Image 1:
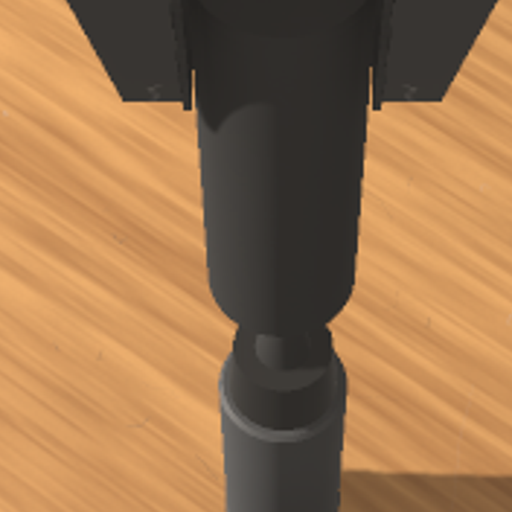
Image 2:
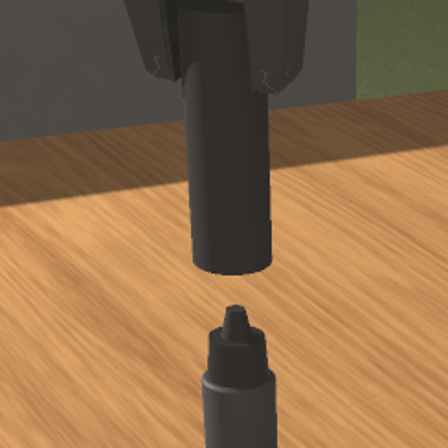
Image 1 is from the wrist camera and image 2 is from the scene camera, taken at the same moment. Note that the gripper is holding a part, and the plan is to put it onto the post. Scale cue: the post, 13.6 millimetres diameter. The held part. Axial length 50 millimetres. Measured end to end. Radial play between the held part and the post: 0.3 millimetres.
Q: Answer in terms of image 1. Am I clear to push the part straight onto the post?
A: Yes. It's lined up and straight, so guide it straight on.
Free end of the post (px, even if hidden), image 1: (283, 320)
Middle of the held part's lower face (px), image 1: (281, 273)
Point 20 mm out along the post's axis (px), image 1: (283, 225)
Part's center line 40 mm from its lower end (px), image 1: (282, 38)
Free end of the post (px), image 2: (235, 308)
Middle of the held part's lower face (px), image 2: (232, 261)
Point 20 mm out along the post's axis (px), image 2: (231, 216)
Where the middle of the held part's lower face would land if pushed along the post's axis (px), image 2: (234, 308)
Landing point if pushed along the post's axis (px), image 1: (281, 320)
